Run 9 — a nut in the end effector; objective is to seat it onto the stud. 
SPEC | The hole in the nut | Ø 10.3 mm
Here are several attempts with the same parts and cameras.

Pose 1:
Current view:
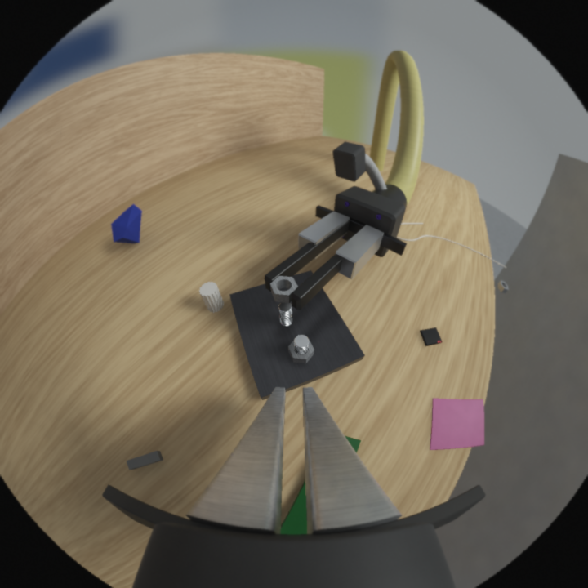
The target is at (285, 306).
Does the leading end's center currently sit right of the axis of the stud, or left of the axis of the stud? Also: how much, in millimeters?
0.0 mm
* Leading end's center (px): (284, 293)

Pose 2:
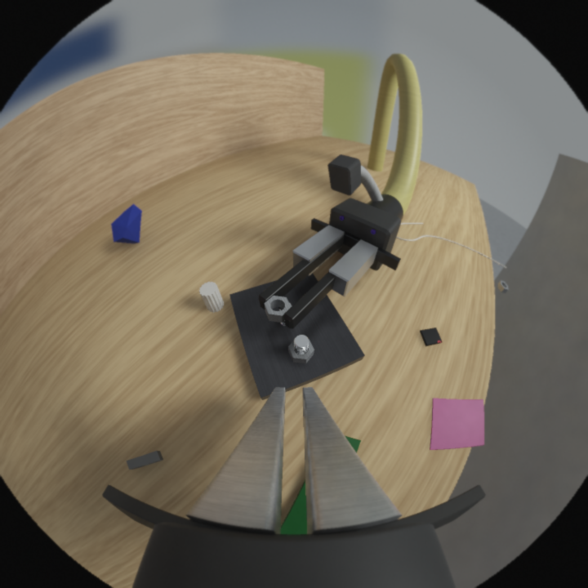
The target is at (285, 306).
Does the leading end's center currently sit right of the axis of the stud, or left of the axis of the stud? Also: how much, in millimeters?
5.7 mm left
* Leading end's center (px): (277, 312)

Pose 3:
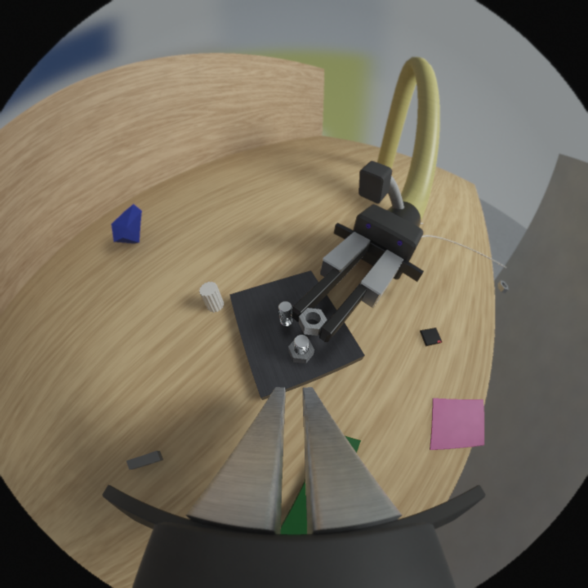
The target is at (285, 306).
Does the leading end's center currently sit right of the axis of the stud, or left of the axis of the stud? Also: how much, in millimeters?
19.3 mm right
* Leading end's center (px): (312, 325)

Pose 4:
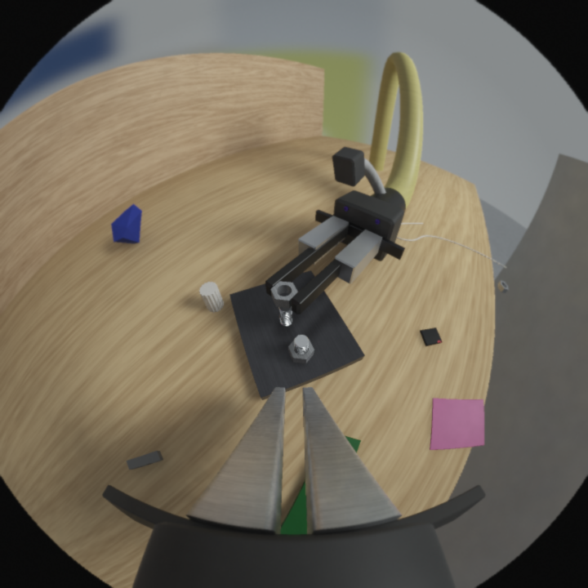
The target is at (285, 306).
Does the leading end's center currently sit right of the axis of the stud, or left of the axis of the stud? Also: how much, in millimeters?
0.0 mm
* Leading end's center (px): (284, 298)

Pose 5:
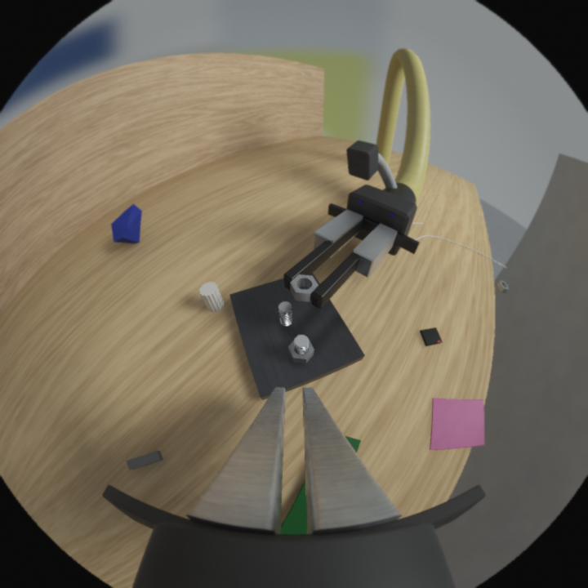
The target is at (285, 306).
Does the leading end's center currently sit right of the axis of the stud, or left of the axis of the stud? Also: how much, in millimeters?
13.3 mm right
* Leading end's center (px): (303, 292)

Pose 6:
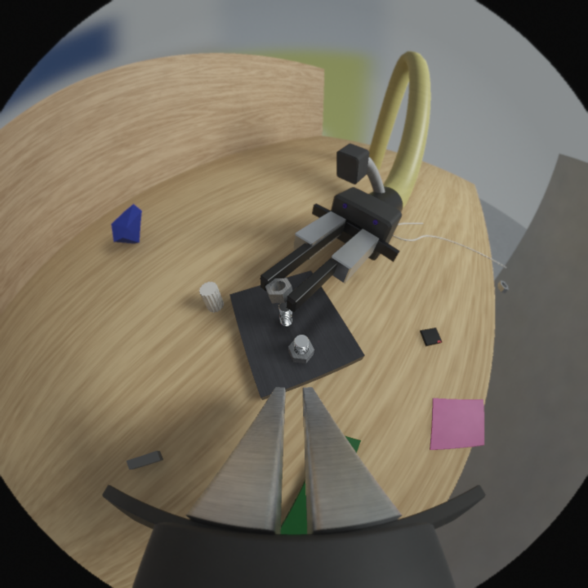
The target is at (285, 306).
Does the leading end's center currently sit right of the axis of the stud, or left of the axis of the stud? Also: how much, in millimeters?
2.6 mm left
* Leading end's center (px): (280, 295)
